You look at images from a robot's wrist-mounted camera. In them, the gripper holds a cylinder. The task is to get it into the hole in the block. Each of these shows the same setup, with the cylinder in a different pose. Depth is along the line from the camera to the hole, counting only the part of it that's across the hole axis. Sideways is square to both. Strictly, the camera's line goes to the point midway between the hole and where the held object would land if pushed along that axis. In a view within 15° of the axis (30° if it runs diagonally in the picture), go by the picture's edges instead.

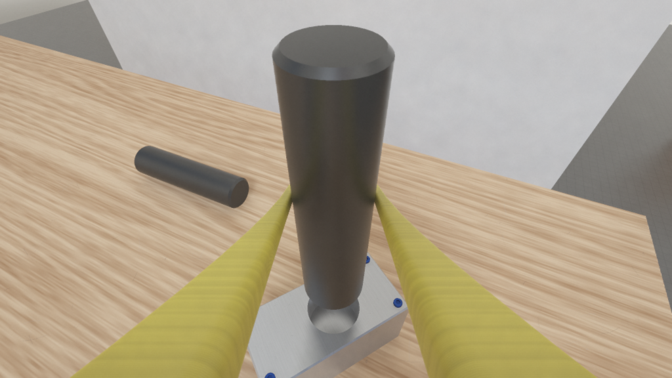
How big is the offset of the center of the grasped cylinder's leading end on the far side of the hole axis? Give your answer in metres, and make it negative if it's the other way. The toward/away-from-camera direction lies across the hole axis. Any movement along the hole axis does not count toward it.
0.0000
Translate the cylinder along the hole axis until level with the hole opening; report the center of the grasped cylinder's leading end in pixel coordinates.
[333, 306]

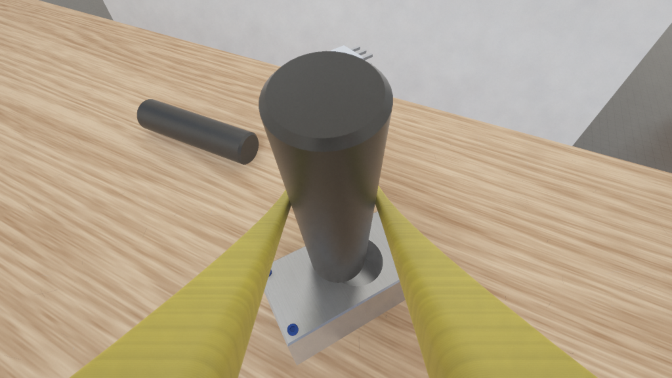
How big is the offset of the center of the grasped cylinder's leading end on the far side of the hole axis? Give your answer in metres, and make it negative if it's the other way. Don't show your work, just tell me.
0.0002
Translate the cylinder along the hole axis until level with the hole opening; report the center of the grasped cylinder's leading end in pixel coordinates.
[337, 258]

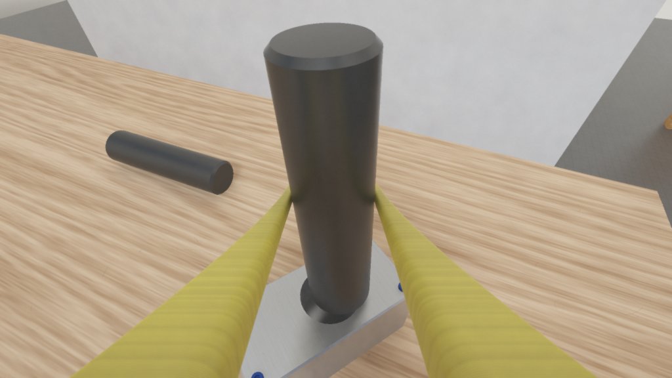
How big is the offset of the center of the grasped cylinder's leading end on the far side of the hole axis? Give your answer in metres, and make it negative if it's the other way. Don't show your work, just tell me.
0.0027
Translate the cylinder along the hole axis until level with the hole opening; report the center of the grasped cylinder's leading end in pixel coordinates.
[339, 289]

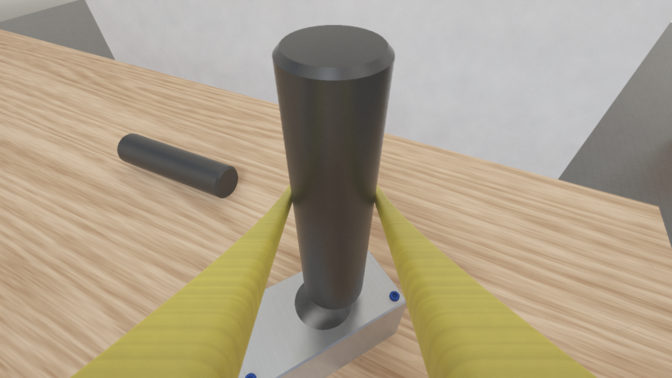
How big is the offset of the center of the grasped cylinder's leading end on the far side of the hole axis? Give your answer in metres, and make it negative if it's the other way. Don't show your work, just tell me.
0.0048
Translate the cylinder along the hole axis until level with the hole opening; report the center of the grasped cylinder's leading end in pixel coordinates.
[333, 292]

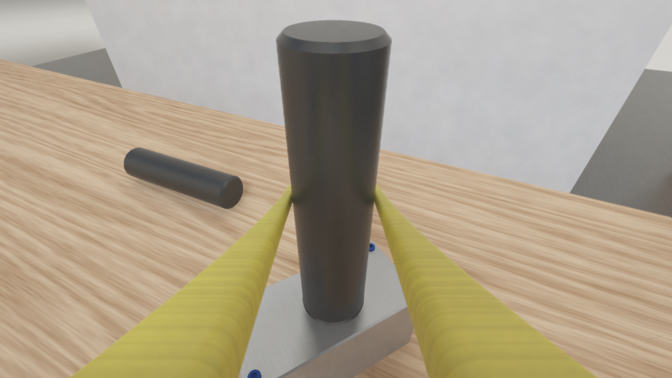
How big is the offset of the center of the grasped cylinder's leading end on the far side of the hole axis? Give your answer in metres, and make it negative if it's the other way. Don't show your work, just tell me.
0.0001
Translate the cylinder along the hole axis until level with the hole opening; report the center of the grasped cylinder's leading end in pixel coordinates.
[333, 296]

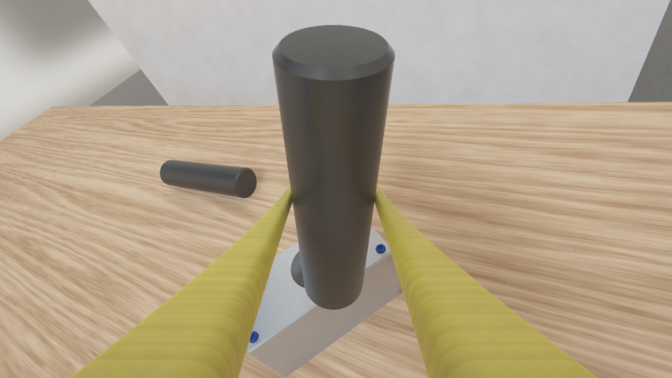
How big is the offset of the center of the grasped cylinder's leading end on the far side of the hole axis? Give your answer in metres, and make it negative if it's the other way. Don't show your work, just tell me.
-0.0204
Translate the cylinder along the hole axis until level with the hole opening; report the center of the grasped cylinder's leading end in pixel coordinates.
[335, 286]

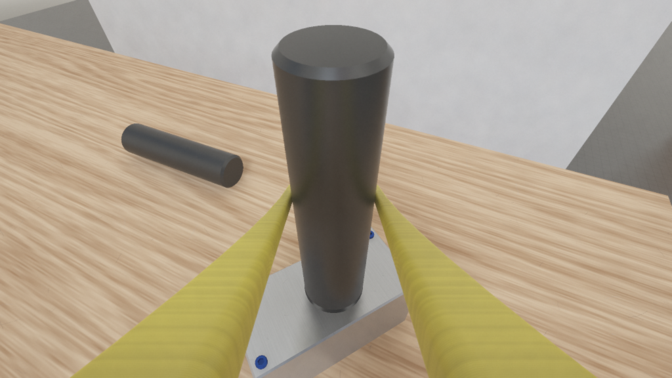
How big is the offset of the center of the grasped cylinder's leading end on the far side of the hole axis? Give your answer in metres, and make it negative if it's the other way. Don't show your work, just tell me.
-0.0002
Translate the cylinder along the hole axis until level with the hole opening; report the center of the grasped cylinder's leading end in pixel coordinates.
[333, 284]

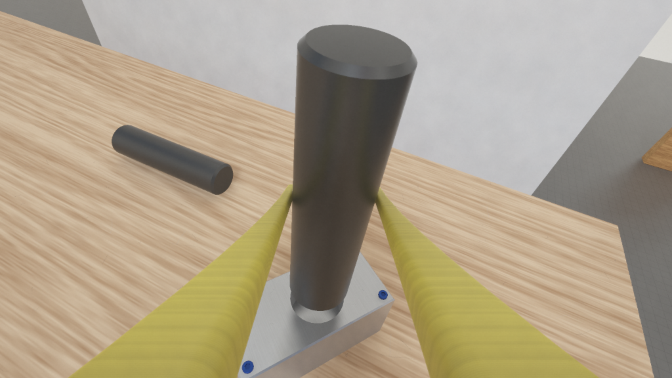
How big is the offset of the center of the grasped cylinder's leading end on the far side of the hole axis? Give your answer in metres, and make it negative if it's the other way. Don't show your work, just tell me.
-0.0033
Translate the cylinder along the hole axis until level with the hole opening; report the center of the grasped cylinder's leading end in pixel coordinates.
[317, 301]
